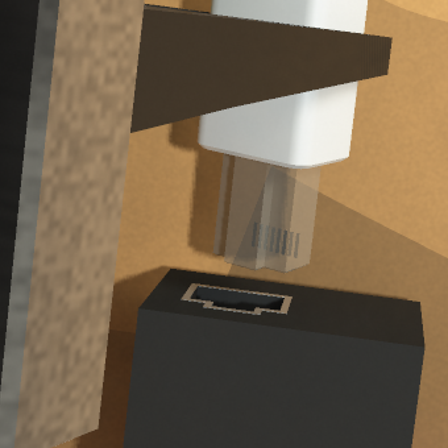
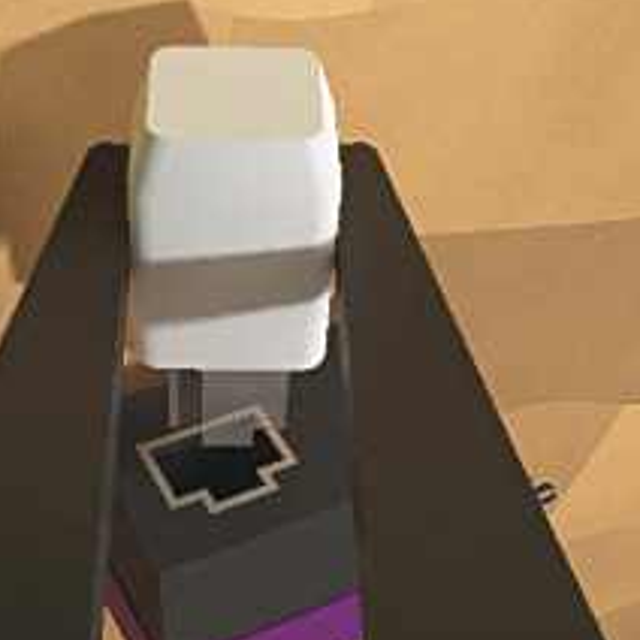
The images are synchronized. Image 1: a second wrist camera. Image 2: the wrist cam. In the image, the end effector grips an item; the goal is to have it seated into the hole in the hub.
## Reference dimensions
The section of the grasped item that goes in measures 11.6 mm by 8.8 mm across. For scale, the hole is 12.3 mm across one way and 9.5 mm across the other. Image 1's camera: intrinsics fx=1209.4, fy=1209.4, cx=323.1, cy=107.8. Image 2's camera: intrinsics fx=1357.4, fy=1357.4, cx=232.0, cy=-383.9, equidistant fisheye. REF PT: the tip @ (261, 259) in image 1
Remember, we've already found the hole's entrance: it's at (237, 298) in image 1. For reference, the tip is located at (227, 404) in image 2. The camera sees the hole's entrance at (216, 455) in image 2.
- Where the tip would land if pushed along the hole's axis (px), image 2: (227, 433)
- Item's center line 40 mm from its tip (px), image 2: (234, 129)

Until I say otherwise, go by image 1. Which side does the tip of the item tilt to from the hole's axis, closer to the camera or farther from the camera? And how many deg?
Farther, 3°

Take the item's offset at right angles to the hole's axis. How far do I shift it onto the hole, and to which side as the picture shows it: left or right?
3 mm to the left

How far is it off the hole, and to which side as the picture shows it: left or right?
3 mm to the right
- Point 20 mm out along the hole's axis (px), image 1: (255, 153)
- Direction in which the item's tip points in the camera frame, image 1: [-0.12, 0.98, 0.14]
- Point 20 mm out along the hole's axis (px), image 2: (214, 334)
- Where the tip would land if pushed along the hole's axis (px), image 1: (256, 296)

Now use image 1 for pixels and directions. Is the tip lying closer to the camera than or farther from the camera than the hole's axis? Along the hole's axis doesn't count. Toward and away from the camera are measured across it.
Farther

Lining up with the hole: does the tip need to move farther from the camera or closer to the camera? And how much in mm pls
Closer, 2 mm
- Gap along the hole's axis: 5 mm
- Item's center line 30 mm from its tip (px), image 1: (285, 43)

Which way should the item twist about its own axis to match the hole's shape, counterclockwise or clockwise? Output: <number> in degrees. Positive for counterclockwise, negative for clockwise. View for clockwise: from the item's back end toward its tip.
26

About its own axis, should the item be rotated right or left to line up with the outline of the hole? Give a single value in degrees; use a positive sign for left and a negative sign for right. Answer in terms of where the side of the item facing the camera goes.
-26

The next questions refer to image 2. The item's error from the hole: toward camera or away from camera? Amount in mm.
Away from camera, 3 mm.

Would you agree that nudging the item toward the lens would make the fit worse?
No
